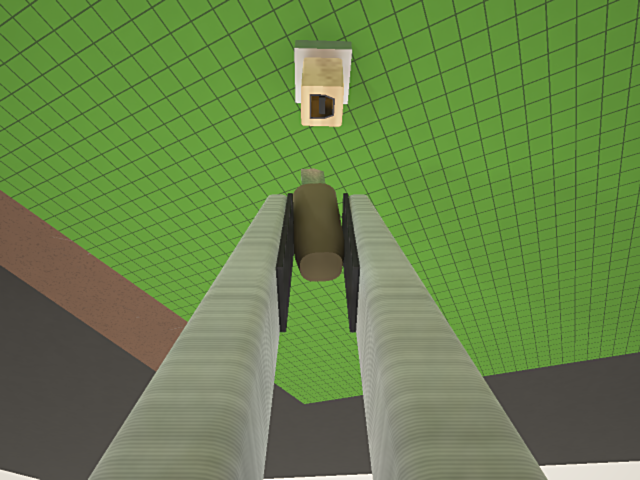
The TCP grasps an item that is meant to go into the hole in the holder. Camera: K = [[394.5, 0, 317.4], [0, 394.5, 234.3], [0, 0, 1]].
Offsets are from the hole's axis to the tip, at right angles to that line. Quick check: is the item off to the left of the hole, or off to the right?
It's off to the left.
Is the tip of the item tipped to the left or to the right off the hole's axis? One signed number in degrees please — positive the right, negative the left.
-4
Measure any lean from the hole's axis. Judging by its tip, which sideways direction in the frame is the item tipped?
Left
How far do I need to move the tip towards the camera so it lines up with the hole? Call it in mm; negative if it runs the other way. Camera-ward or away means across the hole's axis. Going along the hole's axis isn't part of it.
9
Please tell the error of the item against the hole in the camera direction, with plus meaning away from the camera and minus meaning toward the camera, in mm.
+9 mm
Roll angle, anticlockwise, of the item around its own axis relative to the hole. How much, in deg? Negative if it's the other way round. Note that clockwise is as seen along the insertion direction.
1
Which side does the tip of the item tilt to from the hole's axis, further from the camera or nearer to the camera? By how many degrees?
9° further
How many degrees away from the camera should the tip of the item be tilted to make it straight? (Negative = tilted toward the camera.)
-9°
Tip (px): x=312, y=179
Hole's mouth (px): x=321, y=106
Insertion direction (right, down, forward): [0.01, -0.74, 0.67]
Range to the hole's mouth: 14.8 cm
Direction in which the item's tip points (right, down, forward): [-0.06, -0.64, 0.77]
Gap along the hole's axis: 29 mm
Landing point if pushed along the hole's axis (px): x=314, y=128
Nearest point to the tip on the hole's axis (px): x=321, y=156
